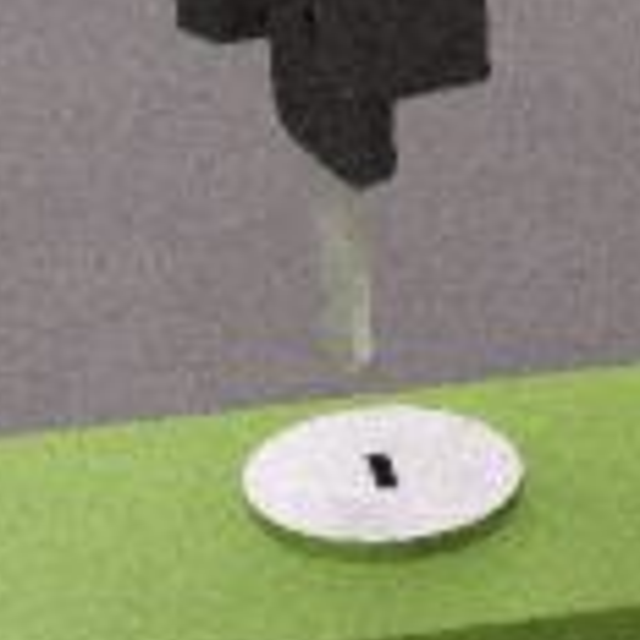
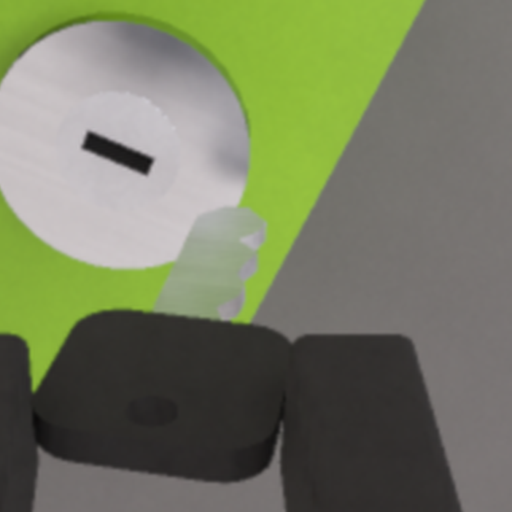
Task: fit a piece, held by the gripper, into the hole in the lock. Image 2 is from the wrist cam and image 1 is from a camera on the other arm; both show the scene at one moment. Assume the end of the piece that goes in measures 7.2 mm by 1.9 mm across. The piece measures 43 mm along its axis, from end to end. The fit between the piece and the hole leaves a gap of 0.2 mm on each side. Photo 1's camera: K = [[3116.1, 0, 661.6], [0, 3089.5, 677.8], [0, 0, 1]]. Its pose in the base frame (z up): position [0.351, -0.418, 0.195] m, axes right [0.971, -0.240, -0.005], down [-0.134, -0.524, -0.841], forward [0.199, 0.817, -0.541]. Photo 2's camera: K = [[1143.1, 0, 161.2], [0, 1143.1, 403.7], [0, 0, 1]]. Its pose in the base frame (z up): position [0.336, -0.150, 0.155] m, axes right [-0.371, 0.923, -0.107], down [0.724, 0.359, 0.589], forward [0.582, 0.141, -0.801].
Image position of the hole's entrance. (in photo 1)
(382, 471)
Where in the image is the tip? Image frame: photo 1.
(346, 367)
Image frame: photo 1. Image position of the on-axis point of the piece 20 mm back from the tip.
(337, 198)
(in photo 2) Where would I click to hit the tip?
(237, 215)
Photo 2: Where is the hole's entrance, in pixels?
(118, 153)
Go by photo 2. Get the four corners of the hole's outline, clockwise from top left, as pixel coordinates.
(87, 129), (155, 158), (147, 176), (80, 148)
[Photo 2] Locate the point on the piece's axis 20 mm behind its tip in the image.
(200, 307)
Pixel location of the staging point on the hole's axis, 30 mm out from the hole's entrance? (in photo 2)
(68, 301)
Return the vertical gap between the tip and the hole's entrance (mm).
5
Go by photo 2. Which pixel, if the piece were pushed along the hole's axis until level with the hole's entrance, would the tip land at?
(240, 193)
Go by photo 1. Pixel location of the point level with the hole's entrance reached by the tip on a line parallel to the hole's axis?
(349, 412)
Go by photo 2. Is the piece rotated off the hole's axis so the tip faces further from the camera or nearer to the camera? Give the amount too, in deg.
2° further
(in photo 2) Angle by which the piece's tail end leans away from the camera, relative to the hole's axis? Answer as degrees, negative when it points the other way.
-2
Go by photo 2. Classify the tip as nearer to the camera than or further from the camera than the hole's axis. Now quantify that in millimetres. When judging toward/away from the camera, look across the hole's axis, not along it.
1 mm further
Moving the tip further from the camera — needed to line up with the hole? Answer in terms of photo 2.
No
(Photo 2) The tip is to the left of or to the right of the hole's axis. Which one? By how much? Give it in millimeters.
13 mm right
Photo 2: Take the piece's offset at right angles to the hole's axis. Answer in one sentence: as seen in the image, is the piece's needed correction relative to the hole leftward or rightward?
Its needed correction is leftward.
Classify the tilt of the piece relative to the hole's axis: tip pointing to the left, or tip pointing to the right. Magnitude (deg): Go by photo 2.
7° right
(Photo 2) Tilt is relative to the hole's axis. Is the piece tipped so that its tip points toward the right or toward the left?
Its tip points toward the right.
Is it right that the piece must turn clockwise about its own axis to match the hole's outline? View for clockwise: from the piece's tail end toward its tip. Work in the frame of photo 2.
Yes
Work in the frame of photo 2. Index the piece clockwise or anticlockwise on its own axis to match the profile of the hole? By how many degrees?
22° clockwise
